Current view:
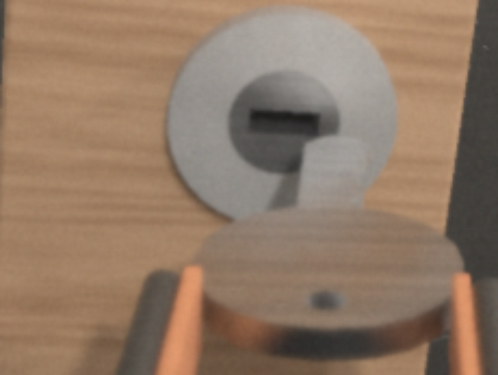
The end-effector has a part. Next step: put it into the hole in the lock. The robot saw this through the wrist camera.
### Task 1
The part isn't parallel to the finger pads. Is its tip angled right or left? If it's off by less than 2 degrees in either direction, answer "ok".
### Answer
ok
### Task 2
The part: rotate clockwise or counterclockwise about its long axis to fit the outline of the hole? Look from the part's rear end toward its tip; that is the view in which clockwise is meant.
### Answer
Clockwise
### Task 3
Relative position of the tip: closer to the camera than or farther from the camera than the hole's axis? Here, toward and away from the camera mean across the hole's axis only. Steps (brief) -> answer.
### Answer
Tip at [339, 144], hole at [284, 122]
Gap along the axis ≈ 4.9 mm
Pushed straight in, it lands at [334, 129]
Its miss has a component of 19.7 px farther from the camera
Scale that way ≈ 7.25 px/mm
Offset = 19.7 / 7.25 = 2.7 mm
Answer: Farther
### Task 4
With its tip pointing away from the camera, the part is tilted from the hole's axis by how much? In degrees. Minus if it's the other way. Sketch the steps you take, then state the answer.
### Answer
Tip at [339, 144]
30 mm back along its center line: [330, 251]
If it were straight, that would be at [372, 255]
The difference has a component of 12.6 px closer to the camera
At about 8.28 px/mm, that's 12.6 / 8.28 = 1.5 mm
Its rear end leans asin(1.5 / 30) = 3° that way, so its tip points farther from the camera
Answer: 3
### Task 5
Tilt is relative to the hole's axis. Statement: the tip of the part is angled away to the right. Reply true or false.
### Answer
true
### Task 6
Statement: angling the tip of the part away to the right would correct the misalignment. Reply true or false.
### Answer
false
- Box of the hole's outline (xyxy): [247, 108, 320, 136]
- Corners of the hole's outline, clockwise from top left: [250, 108], [320, 112], [317, 136], [247, 132]
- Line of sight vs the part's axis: 22 degrees
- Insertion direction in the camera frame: [-0.16, -0.34, 0.93]
